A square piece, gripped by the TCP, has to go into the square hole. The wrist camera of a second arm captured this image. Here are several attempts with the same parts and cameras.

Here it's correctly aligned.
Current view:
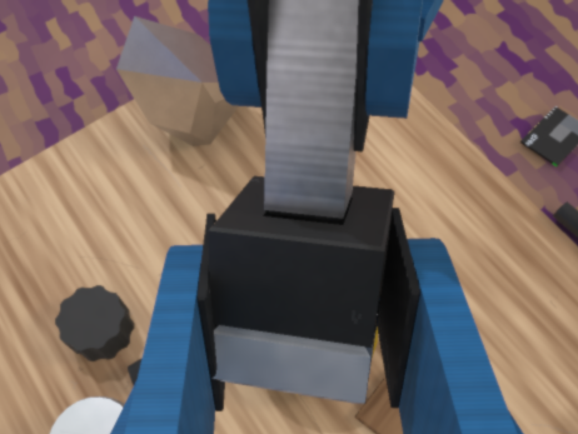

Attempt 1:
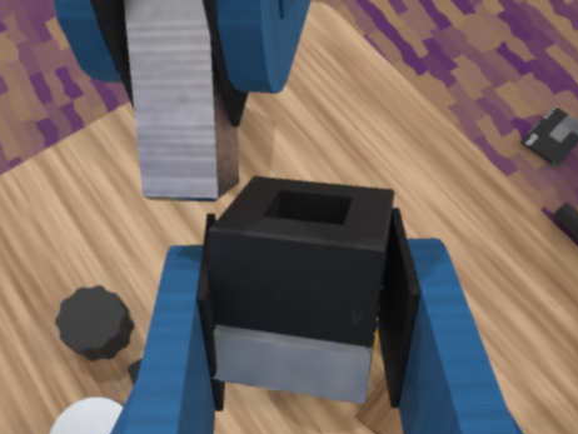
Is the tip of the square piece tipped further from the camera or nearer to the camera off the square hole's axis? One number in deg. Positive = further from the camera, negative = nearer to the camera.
-8
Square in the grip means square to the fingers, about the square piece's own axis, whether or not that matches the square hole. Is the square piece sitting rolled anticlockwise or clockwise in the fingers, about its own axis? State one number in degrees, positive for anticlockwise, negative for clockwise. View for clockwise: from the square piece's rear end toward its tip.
0
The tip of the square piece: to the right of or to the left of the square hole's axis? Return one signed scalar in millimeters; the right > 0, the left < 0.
-15.4
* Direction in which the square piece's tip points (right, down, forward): [0.02, 0.93, 0.37]
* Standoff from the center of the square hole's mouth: 1.0 mm

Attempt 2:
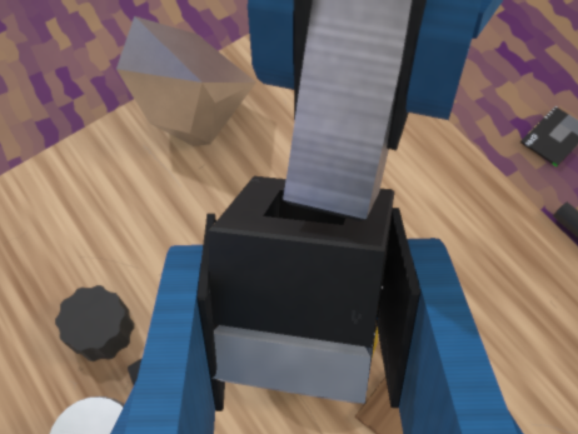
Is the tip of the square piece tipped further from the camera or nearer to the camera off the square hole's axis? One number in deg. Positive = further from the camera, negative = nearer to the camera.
1
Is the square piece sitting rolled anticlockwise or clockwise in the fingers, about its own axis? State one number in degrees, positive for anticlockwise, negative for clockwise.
0
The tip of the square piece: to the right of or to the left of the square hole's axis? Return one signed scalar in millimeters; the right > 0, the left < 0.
2.8
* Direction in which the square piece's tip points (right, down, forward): [-0.12, 0.85, 0.51]
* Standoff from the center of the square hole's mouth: 2.6 mm

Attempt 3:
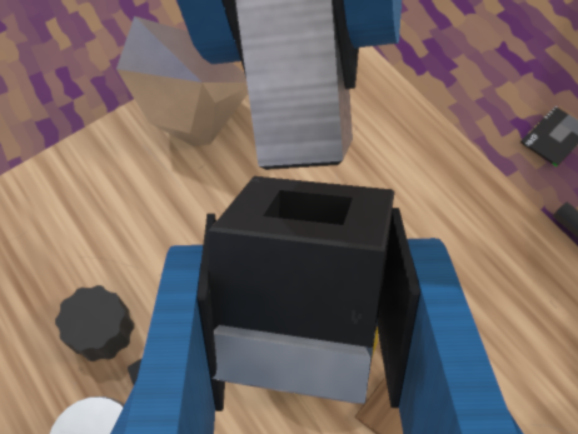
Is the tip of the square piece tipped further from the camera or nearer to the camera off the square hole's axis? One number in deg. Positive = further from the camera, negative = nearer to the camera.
-2
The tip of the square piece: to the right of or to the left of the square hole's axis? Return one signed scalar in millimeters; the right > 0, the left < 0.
-0.6
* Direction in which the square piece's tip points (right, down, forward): [0.13, 0.88, 0.45]
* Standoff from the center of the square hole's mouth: 7.2 mm

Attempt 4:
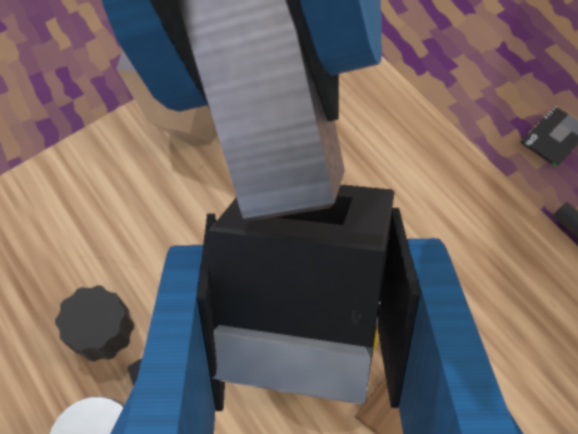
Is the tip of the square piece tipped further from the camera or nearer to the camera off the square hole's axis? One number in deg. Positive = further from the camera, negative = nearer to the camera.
0
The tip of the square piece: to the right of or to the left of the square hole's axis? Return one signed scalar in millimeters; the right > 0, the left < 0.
-1.5
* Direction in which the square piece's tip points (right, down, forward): [0.26, 0.85, 0.46]
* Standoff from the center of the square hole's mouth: 5.2 mm

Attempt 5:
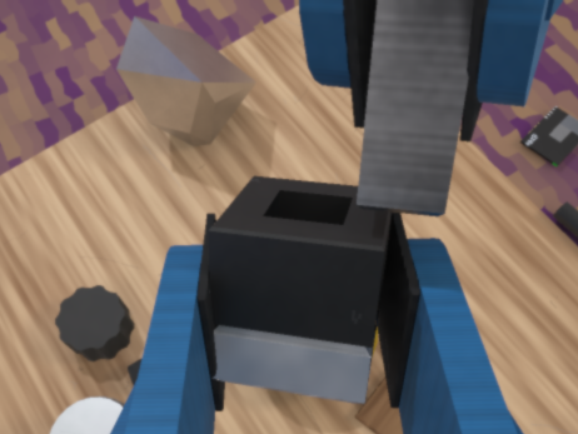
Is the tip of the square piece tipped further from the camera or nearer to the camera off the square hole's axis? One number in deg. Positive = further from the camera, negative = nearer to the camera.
-3
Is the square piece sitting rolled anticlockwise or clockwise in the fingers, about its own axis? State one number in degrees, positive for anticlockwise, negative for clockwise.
11
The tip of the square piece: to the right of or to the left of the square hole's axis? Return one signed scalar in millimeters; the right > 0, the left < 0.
11.4
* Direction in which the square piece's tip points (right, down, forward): [-0.03, 0.89, 0.45]
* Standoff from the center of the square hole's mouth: 3.0 mm

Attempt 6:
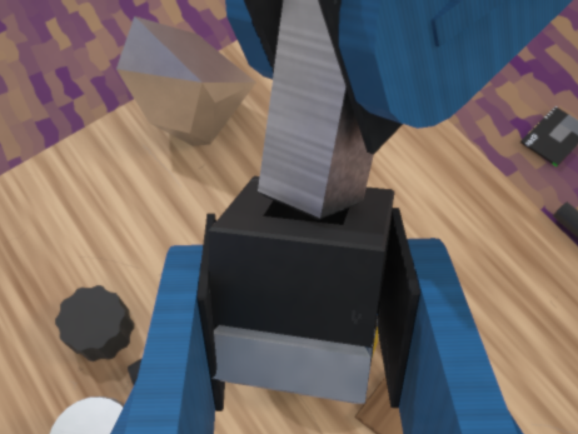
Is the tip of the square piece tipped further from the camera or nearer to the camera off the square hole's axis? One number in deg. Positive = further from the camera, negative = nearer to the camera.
1
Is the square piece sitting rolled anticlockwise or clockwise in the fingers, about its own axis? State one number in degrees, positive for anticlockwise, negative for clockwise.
10
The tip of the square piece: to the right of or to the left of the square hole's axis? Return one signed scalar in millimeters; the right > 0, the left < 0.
0.0
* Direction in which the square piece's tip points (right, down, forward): [-0.13, 0.85, 0.51]
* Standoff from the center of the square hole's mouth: 0.8 mm

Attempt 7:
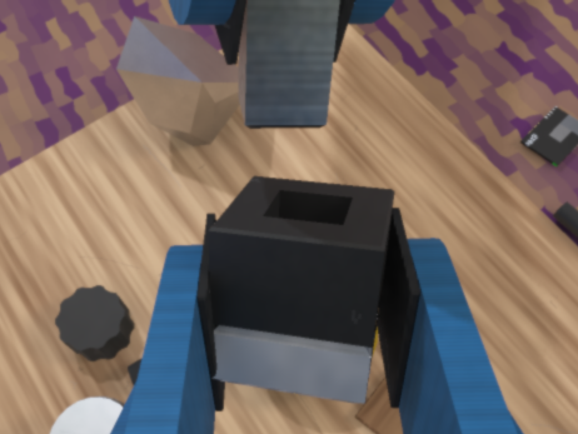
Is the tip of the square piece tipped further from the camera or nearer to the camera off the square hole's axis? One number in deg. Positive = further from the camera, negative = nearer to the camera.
8
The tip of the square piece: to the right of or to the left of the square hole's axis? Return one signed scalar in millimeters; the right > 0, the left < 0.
-4.4
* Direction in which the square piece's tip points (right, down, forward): [-0.04, 0.79, 0.61]
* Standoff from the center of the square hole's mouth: 11.0 mm
